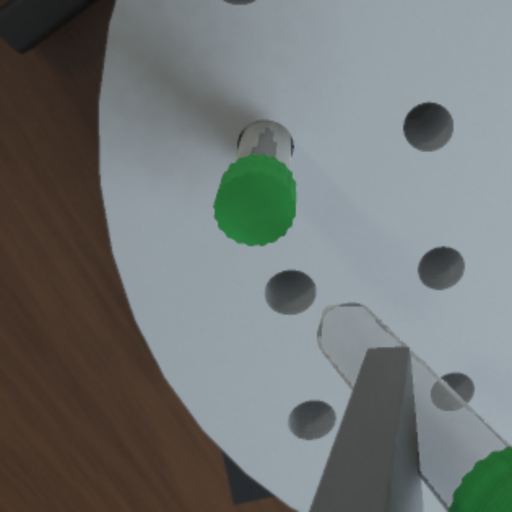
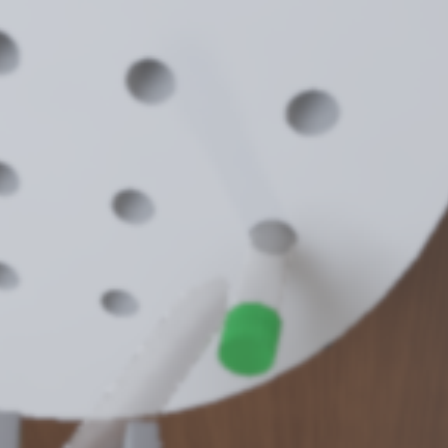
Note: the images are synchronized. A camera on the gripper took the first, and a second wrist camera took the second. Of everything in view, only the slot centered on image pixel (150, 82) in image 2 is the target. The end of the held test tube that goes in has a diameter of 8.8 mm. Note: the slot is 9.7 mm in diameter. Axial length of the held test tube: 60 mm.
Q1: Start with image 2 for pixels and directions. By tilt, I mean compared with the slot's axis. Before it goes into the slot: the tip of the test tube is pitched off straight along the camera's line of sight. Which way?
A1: Toward the lens
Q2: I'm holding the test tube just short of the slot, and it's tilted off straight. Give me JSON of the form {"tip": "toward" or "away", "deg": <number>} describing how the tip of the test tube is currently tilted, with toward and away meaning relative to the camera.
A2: {"tip": "toward", "deg": 5}
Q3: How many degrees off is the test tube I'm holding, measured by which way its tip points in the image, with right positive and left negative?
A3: 17°
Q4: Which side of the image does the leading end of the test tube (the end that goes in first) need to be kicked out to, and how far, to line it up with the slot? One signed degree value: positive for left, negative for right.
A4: 17°
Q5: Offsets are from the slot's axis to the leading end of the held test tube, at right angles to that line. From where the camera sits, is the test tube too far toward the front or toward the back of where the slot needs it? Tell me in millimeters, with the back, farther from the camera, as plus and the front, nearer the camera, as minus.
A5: +9.9 mm
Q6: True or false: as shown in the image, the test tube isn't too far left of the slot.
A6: True
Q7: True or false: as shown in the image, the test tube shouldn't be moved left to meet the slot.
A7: False
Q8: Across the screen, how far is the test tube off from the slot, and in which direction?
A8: 22.9 mm to the right
